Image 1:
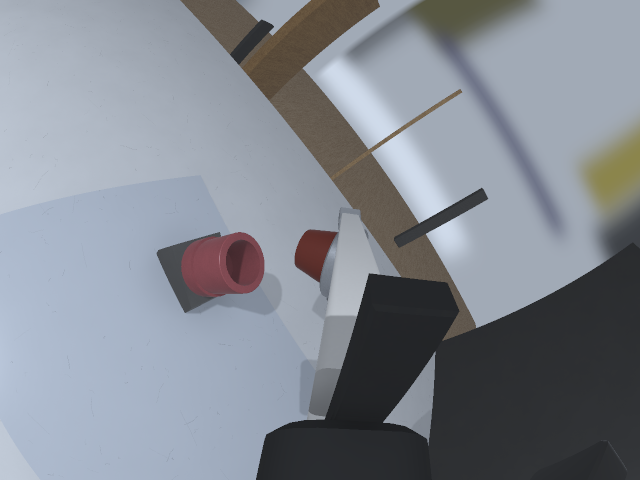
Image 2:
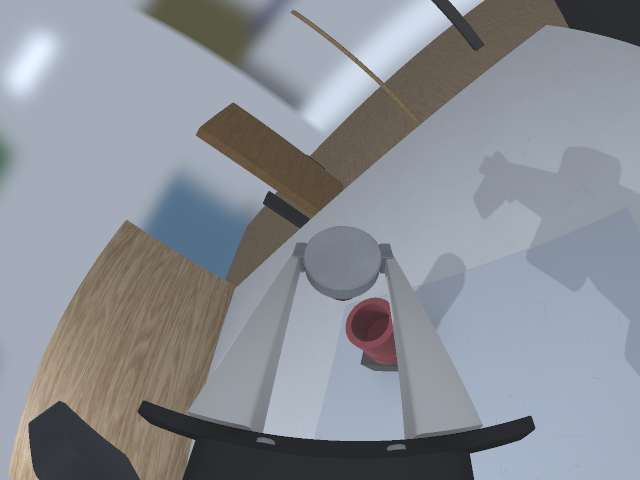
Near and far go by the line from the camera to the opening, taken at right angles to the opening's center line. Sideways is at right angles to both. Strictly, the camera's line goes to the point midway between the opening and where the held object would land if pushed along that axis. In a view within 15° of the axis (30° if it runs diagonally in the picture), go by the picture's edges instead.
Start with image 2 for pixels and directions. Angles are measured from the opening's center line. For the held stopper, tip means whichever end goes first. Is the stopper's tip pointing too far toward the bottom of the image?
Yes
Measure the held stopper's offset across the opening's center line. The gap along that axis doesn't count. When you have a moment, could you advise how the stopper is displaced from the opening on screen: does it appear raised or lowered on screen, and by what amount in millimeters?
Raised, 6.4 mm
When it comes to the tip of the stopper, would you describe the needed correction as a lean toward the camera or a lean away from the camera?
Toward
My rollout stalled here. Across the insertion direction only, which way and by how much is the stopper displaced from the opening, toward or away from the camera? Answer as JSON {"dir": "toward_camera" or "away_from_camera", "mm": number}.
{"dir": "away_from_camera", "mm": 6.5}
